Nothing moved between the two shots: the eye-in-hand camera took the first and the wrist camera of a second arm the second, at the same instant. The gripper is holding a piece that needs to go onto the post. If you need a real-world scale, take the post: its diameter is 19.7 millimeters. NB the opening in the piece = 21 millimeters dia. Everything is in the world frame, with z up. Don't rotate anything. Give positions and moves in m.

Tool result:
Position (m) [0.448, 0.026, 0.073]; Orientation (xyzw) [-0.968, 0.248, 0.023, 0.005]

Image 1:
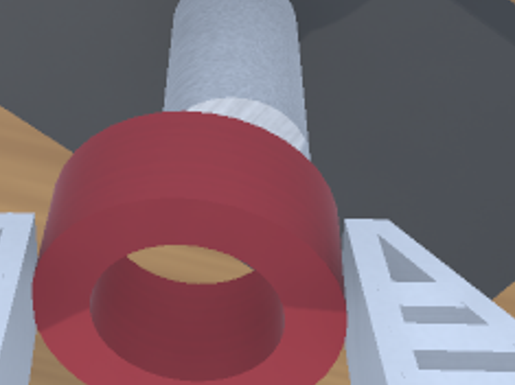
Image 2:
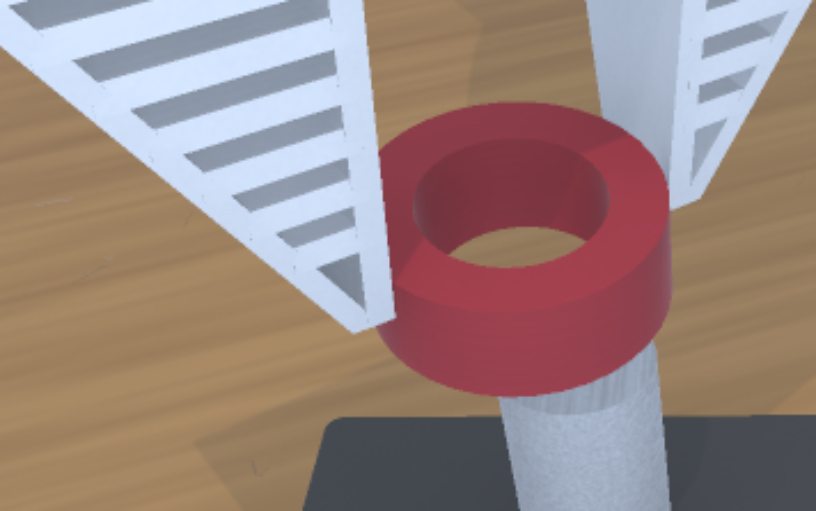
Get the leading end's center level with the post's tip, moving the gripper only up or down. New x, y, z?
[0.448, 0.026, 0.060]
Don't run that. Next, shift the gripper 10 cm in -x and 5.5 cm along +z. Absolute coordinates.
[0.348, 0.026, 0.128]
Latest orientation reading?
[-0.968, 0.248, 0.023, 0.005]
